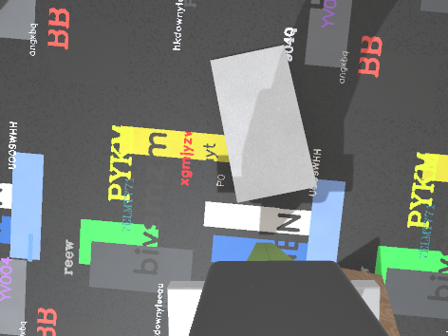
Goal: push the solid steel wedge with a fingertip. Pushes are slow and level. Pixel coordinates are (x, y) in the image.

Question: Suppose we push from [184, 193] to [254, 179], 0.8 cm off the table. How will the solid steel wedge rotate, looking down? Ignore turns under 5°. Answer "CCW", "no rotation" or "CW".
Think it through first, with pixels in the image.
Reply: In the image, it goes mostly right.
The center of mass is at [264, 138].
The push's line passes below the center of mass.
Pushing right, below the center of mass, turns it counterclockwise.
Answer: CCW
